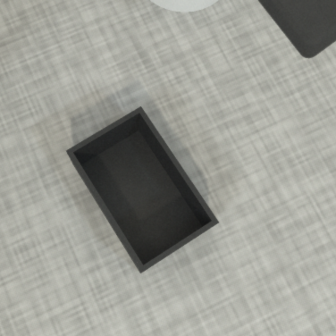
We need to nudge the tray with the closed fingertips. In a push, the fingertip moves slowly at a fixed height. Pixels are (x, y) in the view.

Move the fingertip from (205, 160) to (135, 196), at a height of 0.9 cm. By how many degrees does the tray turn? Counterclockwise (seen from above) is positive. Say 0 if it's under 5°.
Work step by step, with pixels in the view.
In the view, it goes mostly left.
The center of mass is at (140, 192).
The push's line passes through the center of mass.
Pushing left, through the center of mass, slides it with almost no turn.
Answer: 0
